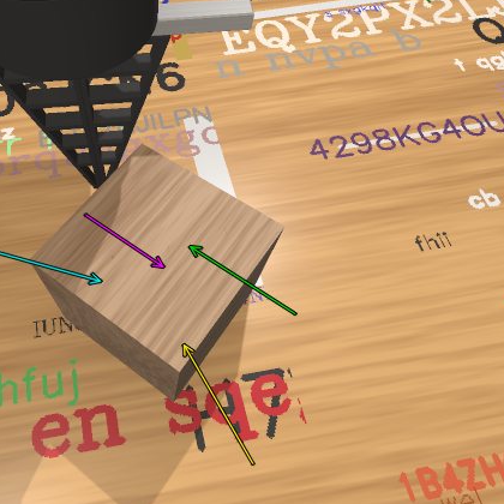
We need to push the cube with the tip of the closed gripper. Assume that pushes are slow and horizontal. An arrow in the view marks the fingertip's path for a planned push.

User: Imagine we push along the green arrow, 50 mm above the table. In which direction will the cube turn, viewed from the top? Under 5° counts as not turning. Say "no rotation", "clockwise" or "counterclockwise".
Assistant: counterclockwise
